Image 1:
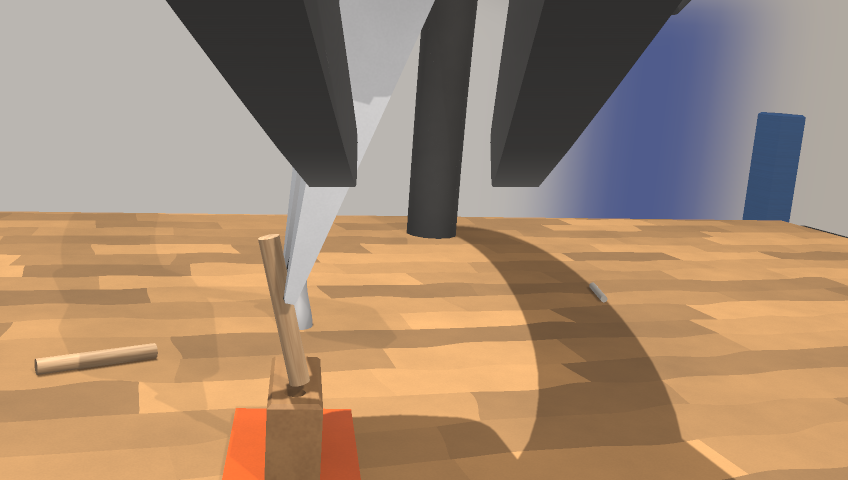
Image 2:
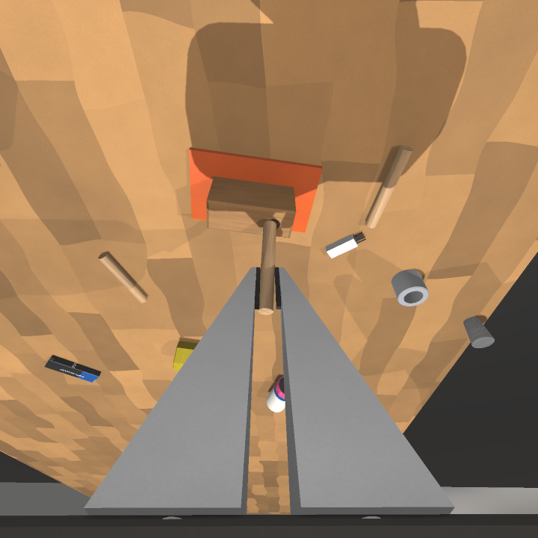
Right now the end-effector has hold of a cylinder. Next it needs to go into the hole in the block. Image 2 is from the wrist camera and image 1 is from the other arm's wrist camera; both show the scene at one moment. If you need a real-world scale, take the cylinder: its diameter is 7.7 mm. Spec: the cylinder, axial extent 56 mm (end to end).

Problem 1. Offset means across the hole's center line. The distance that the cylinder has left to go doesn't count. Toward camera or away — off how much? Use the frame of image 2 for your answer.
1.9 mm toward the camera.
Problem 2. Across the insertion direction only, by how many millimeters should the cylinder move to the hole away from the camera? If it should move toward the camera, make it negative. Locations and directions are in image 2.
+1.9 mm
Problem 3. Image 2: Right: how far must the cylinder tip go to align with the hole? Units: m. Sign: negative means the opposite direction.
0.0022
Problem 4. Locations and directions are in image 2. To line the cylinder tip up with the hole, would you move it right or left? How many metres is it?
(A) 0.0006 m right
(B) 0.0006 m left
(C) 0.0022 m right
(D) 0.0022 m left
C
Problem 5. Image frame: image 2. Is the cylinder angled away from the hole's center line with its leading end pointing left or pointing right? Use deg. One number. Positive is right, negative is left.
1
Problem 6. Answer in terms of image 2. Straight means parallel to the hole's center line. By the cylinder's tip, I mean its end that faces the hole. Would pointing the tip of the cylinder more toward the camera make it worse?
Yes
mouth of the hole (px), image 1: [295, 392]
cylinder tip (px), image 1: [299, 382]
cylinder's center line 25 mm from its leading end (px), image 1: [286, 319]
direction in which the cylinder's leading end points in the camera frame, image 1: [0.16, 0.96, 0.24]
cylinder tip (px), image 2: [269, 225]
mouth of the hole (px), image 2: [273, 224]
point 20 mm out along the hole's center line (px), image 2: [273, 245]
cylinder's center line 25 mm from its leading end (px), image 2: [268, 259]
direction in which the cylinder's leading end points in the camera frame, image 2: [0.04, -0.84, 0.55]
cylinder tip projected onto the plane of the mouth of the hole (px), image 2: [269, 221]
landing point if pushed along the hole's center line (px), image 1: [299, 390]
